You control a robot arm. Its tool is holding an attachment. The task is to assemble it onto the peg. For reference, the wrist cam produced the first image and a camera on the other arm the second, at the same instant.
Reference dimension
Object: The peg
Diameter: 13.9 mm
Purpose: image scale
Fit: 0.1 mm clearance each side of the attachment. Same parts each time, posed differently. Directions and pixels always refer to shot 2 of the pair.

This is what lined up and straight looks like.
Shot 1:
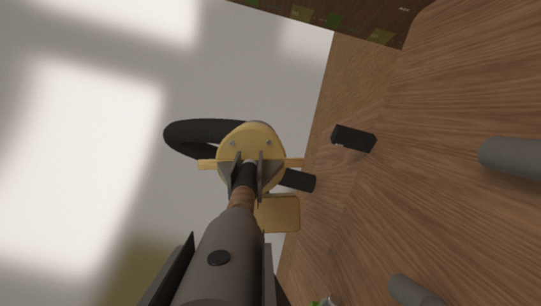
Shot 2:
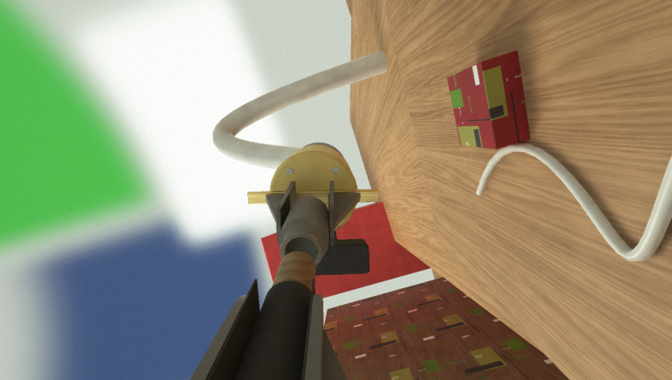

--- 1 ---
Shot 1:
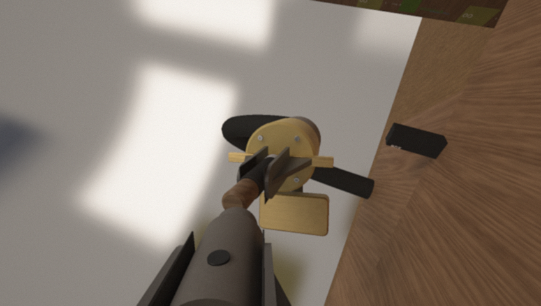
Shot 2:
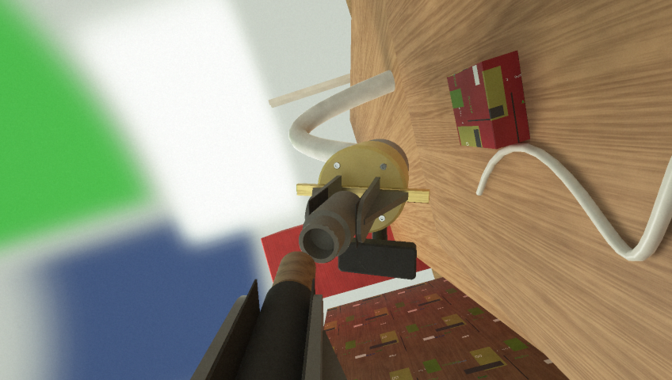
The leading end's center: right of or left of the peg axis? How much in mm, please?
Right, 7 mm

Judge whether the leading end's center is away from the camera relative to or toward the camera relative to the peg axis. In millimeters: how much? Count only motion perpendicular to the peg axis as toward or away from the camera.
Toward, 5 mm

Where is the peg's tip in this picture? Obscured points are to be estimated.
(298, 265)

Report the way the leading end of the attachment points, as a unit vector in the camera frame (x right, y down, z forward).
[-0.30, 0.23, -0.93]
